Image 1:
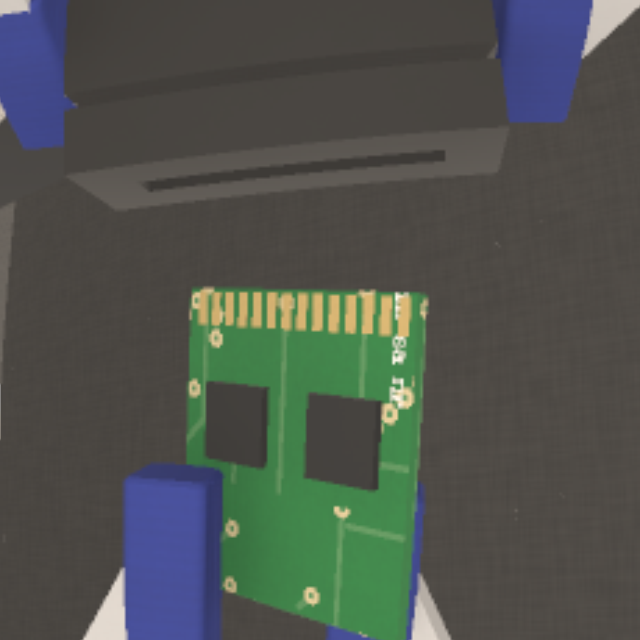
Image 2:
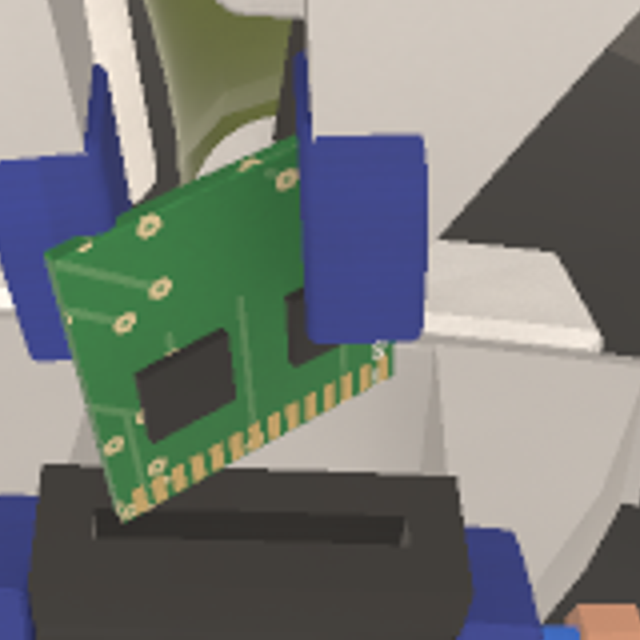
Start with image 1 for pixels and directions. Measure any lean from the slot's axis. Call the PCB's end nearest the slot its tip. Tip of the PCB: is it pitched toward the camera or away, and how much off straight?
Toward, 8°

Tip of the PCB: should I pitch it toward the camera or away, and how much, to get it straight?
Away, 8°

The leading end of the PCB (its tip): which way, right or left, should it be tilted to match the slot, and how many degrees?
Left, 6°

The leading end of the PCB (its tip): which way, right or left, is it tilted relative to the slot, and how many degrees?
Right, 6°
